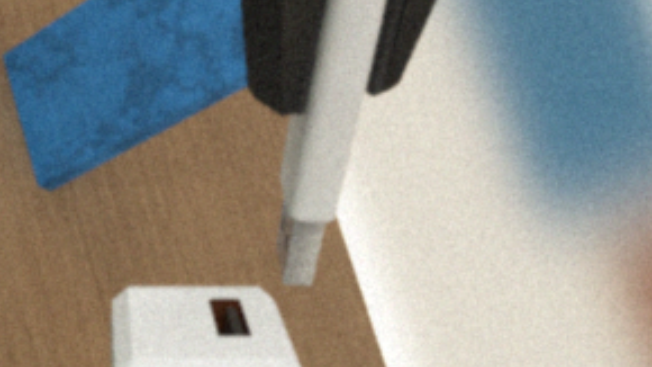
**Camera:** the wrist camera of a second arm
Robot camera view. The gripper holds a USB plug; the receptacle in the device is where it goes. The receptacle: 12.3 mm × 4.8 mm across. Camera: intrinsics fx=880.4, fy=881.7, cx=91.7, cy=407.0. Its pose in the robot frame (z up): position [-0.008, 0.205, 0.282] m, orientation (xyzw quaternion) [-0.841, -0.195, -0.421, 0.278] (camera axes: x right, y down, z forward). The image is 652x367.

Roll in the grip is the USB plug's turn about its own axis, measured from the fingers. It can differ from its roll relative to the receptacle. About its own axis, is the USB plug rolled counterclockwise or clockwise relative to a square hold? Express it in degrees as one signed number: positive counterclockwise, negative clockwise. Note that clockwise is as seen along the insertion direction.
-31
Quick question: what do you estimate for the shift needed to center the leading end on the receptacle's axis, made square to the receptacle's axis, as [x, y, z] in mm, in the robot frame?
[-10.4, -16.6, -5.9]
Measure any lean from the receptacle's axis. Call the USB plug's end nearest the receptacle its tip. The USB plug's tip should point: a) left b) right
b
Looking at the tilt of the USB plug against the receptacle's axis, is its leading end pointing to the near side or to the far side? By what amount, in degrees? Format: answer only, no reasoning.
Far side, 10°
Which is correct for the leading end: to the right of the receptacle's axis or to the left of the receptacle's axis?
Right
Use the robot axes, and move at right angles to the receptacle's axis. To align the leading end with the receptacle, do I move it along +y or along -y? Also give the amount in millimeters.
-y, 16.6 mm
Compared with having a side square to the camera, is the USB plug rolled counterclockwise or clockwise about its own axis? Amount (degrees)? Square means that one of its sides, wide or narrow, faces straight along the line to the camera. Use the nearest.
Counterclockwise, 12°
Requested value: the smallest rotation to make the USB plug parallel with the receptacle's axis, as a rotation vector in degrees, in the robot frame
[-6, -2, -9]
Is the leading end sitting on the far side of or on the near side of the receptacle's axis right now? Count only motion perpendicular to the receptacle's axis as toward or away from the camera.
Far side
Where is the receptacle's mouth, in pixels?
[229, 317]
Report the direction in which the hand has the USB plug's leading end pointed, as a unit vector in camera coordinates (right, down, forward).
[-0.01, 0.73, 0.68]
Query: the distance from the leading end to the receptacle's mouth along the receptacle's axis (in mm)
1.2 mm
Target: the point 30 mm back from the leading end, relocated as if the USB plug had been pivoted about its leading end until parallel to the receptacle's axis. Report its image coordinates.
[318, 67]
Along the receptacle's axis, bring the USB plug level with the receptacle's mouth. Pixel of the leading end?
[292, 271]
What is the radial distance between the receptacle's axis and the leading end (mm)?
20.5 mm
